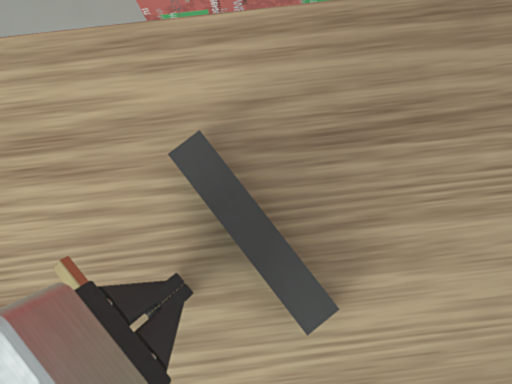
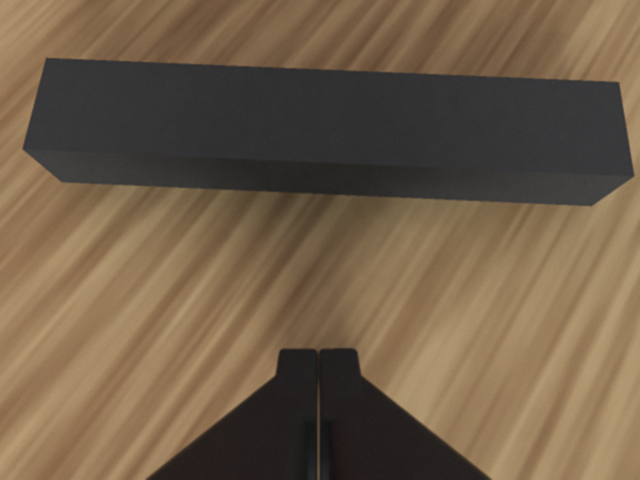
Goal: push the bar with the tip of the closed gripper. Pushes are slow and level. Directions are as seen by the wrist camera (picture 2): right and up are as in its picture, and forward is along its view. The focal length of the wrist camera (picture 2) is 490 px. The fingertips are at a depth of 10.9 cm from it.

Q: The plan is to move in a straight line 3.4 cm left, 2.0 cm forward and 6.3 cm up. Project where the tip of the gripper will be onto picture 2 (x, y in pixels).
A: [191, 116]

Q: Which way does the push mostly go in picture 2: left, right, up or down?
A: up

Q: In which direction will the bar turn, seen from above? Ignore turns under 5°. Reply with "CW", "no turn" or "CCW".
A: CW
